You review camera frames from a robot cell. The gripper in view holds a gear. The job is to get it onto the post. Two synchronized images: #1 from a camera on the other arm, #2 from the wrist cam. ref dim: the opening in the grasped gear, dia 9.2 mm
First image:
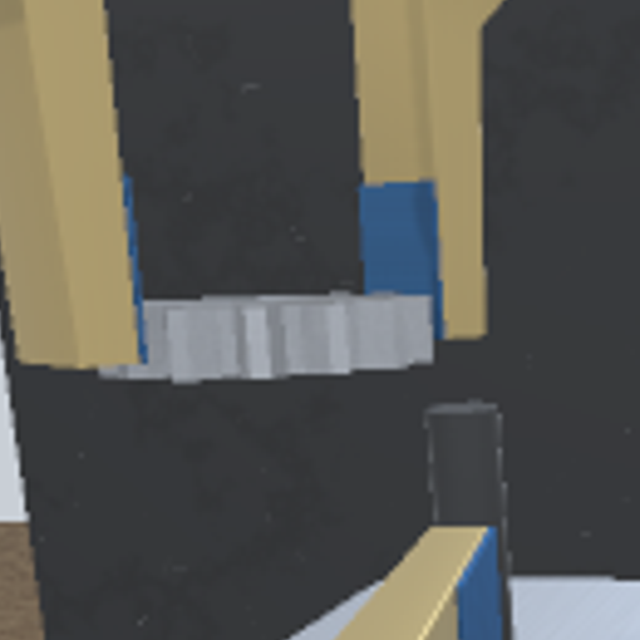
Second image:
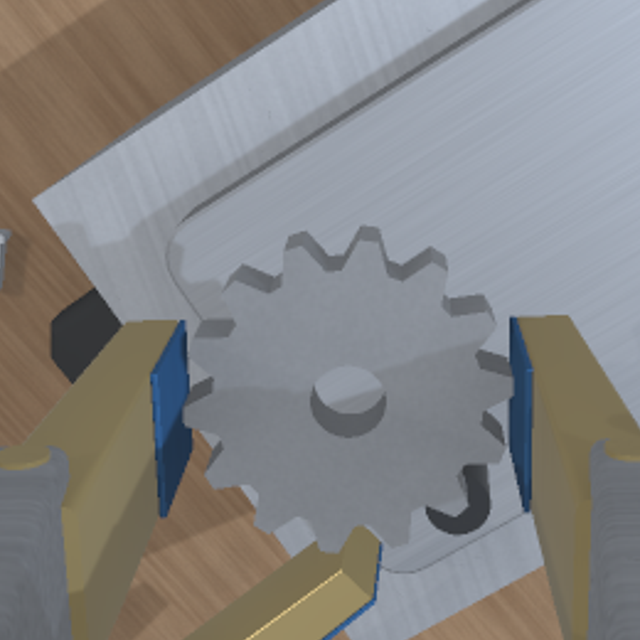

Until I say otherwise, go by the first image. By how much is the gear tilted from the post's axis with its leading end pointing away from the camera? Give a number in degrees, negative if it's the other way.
-2
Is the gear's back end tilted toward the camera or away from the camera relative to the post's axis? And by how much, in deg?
2° away
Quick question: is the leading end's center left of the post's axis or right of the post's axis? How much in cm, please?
2.2 cm left
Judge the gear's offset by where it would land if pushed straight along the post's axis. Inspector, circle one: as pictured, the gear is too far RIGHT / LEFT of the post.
Left
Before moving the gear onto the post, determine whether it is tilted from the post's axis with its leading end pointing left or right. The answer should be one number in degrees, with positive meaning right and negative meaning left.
-1
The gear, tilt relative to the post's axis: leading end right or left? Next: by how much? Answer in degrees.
1° left
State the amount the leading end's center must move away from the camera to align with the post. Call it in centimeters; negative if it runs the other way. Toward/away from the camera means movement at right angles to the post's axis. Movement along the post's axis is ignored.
-0.9
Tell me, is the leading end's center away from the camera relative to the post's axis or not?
yes
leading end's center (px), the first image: (273, 365)
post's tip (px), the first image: (461, 407)
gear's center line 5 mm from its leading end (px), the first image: (270, 325)
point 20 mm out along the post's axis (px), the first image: (449, 245)
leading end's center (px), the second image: (350, 380)
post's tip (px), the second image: (457, 505)
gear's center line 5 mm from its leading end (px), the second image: (349, 393)
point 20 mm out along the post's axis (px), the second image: (460, 578)
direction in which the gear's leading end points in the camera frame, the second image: [-0.01, -0.27, 0.96]
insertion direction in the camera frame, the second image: [0.02, -0.29, 0.96]
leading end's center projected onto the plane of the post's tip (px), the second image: (353, 364)
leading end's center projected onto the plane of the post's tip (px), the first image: (277, 409)
